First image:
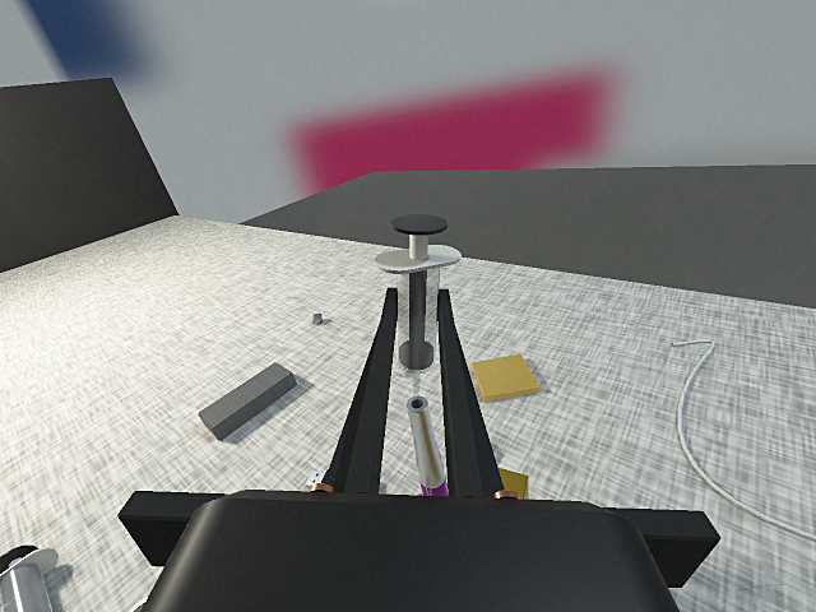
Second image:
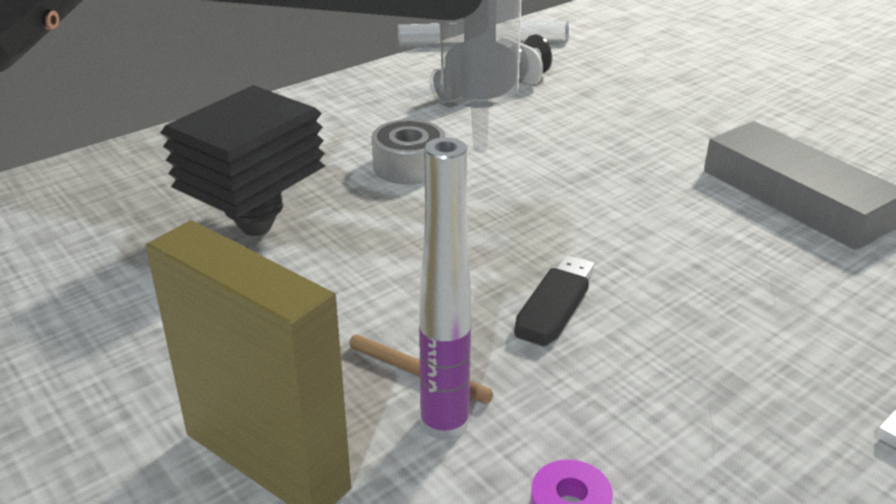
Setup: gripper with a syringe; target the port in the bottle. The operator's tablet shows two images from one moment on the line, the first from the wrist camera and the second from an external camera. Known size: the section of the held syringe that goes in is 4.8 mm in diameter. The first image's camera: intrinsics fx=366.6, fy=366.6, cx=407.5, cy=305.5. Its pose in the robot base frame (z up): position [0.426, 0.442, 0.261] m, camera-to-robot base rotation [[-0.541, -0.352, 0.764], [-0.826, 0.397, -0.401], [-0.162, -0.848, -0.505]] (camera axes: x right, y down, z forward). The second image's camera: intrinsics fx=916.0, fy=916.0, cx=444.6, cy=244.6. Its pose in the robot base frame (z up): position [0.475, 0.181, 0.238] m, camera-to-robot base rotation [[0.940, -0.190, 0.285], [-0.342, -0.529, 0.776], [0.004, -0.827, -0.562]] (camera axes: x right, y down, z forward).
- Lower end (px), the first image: (415, 390)
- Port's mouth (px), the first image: (416, 403)
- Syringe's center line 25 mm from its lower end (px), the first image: (416, 353)
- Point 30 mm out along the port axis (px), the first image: (407, 358)
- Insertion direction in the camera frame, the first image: [0.16, 0.85, 0.50]
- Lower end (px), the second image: (480, 148)
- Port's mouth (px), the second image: (445, 146)
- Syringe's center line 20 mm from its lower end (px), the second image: (480, 84)
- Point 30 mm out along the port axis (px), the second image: (446, 38)
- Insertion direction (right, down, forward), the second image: [0.00, 0.83, 0.56]
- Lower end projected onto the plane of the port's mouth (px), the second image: (480, 149)
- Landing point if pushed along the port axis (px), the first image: (415, 391)
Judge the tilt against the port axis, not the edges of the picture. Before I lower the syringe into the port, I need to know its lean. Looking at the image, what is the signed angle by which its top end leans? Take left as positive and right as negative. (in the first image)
-10°
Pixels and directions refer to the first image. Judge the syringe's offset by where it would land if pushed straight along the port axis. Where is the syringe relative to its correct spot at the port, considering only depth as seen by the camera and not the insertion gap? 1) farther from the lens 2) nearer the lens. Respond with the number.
1
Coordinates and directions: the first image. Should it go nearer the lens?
Yes
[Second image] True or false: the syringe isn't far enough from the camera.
True
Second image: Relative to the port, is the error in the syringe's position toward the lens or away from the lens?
Toward the lens
